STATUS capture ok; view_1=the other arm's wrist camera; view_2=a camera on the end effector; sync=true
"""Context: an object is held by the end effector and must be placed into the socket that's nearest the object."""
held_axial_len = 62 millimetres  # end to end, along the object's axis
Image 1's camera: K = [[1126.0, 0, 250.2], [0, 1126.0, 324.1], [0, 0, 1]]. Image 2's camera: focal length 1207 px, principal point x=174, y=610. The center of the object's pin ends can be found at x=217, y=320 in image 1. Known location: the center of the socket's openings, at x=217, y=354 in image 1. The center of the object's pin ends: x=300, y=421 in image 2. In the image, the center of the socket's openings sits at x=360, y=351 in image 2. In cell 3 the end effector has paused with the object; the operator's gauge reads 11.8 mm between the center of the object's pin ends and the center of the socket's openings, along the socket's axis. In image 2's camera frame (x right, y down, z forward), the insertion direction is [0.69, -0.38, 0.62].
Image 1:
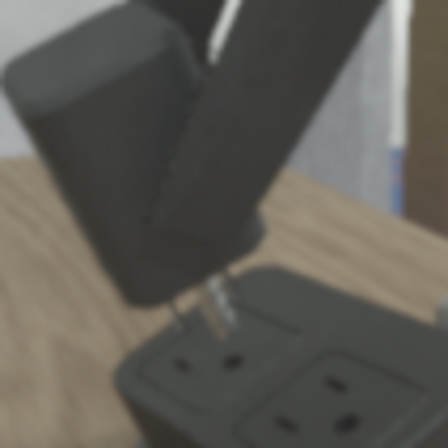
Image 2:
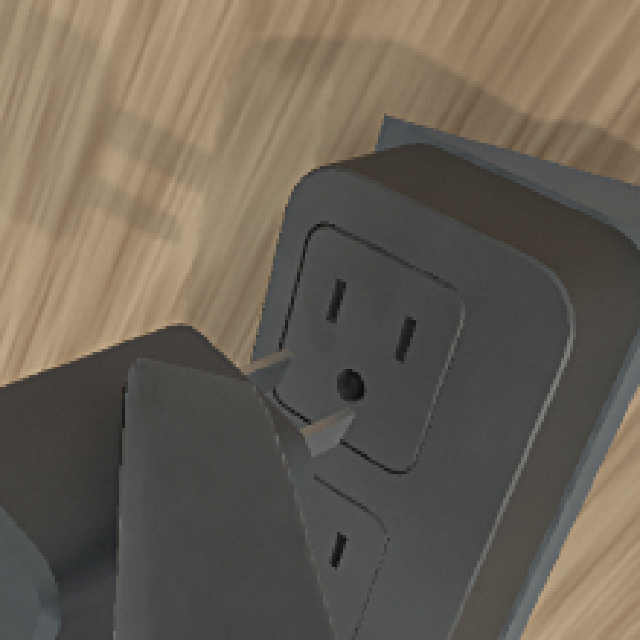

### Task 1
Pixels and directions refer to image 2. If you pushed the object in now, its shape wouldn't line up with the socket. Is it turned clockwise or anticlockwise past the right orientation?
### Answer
It's turned clockwise past it.
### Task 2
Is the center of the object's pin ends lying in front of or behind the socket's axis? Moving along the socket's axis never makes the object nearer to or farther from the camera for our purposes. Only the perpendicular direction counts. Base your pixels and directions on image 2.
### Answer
Behind
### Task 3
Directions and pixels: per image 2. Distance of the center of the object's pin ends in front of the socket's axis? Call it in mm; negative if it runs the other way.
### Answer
-5.5
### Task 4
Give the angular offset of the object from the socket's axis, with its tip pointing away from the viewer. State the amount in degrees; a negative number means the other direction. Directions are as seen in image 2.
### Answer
-3
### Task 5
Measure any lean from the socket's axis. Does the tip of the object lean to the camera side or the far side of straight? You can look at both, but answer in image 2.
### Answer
It leans to the camera side, by 3°.
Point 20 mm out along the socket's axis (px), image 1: x=180, y=280
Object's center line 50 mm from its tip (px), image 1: x=111, y=109
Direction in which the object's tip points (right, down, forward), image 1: [0.36, 0.75, 0.55]
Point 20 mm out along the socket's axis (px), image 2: x=274, y=388
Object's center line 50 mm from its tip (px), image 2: x=32, y=546
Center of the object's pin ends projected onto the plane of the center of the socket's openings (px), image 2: x=348, y=398
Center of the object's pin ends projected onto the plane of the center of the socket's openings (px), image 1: x=238, y=364
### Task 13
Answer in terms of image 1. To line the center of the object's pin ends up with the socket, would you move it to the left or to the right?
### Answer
Left
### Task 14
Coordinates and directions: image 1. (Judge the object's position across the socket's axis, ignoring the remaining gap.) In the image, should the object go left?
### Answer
Yes
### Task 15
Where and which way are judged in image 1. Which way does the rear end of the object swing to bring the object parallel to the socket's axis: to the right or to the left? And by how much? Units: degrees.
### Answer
Right, 1°
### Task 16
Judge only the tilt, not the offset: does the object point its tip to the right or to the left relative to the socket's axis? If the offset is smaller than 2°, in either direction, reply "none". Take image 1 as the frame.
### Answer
none
